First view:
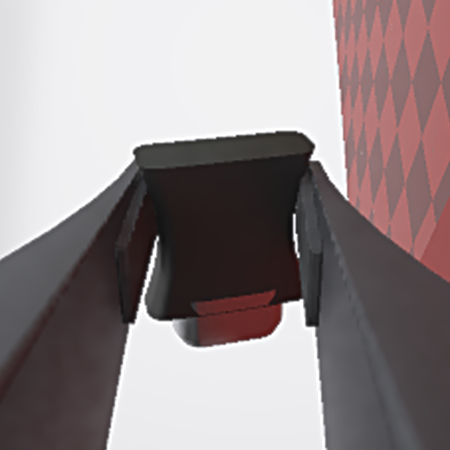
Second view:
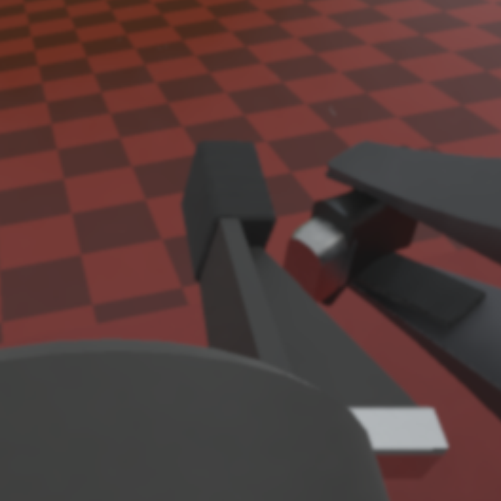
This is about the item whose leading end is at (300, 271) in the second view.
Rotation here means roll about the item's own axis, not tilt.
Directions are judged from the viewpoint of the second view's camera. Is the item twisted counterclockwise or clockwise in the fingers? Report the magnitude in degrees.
16° clockwise

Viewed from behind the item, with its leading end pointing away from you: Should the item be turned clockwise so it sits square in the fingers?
Yes

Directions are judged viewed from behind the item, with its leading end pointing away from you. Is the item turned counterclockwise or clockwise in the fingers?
Counterclockwise
